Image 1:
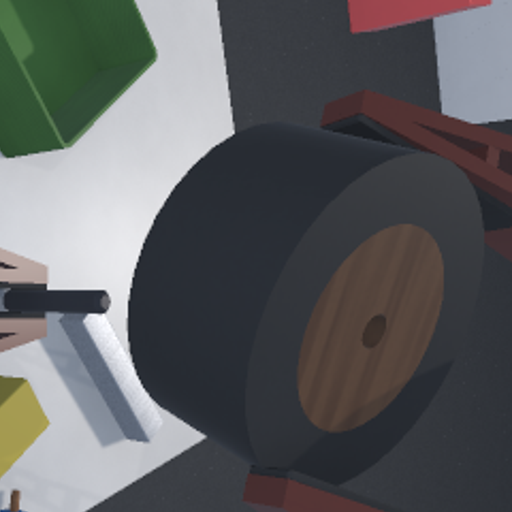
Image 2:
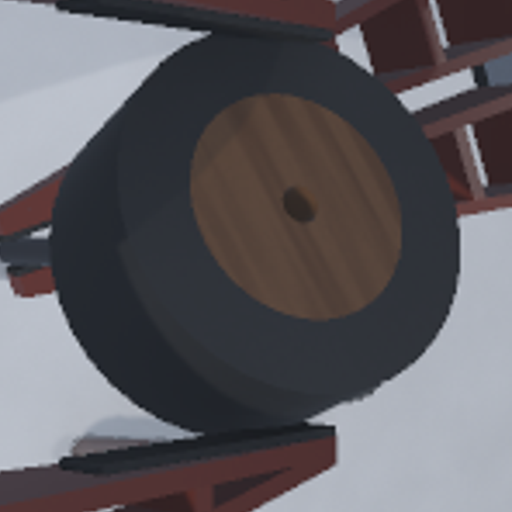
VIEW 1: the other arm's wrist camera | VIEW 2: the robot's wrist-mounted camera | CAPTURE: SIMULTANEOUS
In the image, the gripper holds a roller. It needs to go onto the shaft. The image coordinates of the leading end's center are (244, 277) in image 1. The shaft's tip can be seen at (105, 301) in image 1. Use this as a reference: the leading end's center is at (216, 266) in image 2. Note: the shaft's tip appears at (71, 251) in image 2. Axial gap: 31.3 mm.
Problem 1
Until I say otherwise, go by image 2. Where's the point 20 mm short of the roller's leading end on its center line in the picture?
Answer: (294, 208)
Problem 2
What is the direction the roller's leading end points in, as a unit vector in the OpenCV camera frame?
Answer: [-0.51, 0.34, 0.79]
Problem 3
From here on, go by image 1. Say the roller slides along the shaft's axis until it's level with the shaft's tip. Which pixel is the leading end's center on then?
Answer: (84, 279)
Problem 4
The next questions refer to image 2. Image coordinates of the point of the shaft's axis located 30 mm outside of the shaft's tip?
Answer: (166, 253)
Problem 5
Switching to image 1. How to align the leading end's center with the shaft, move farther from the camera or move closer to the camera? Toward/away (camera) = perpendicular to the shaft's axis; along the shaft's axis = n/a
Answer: Farther
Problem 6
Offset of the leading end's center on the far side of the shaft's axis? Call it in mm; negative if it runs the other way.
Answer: -5
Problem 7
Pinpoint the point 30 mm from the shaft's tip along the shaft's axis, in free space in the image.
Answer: (257, 303)
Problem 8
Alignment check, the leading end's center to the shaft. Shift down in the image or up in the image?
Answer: Down
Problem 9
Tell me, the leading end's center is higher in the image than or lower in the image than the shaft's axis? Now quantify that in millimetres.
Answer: Higher, 4 mm
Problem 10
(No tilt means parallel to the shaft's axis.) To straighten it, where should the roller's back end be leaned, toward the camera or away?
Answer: It should be leaned away from the camera.
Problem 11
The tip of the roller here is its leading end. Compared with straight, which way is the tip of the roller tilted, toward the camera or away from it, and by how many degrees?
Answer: Away from the camera, 7°
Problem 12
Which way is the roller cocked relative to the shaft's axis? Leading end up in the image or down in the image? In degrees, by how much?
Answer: Up, 19°
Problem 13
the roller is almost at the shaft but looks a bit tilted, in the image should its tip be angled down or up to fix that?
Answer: its tip should be angled down.
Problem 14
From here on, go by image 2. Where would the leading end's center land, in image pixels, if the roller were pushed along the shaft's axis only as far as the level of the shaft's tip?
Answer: (112, 263)
